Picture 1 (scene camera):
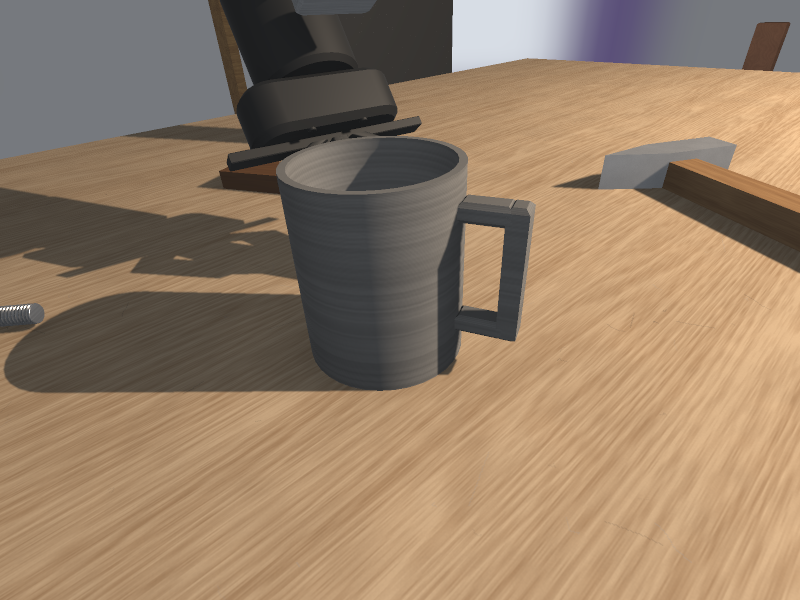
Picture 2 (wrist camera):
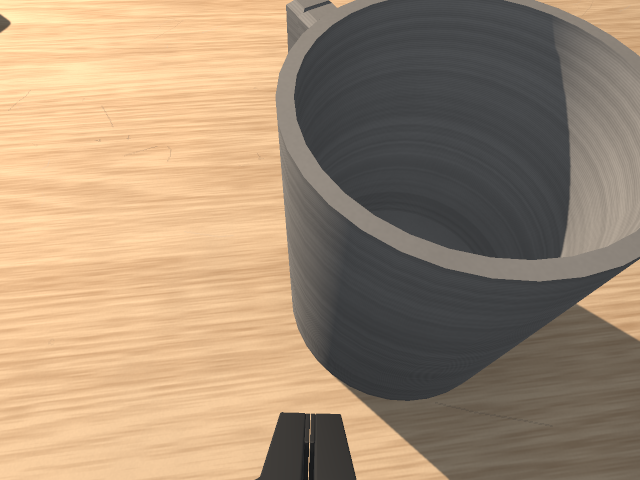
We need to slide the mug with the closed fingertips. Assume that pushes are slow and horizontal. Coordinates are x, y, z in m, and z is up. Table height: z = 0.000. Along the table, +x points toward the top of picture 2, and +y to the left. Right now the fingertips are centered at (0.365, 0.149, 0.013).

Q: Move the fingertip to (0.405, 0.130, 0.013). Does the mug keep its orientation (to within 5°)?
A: Yes
